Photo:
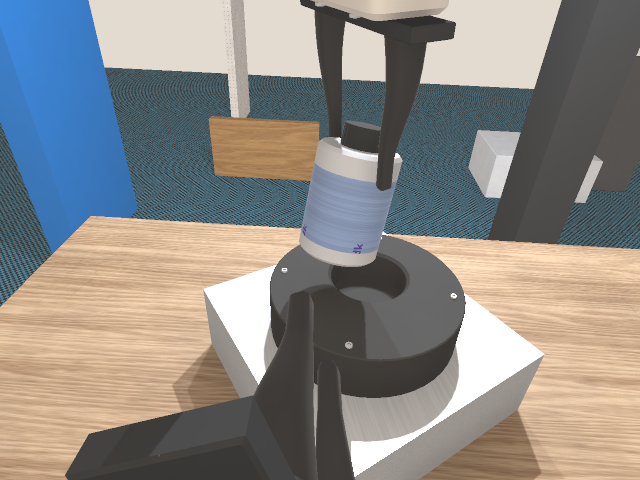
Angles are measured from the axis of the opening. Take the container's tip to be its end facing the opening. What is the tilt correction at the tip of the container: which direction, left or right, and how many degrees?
Right, 7.9°

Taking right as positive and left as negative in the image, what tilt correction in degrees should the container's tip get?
7.9°

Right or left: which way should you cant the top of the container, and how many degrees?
Left, 7.9 degrees

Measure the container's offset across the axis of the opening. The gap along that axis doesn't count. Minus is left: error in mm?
-22 mm

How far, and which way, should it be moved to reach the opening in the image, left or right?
22 mm right

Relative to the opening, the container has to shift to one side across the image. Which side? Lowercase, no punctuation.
right

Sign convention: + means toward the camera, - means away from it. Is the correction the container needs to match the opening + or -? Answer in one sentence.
The correction is -.

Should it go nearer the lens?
No

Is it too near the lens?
Yes

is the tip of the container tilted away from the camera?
no
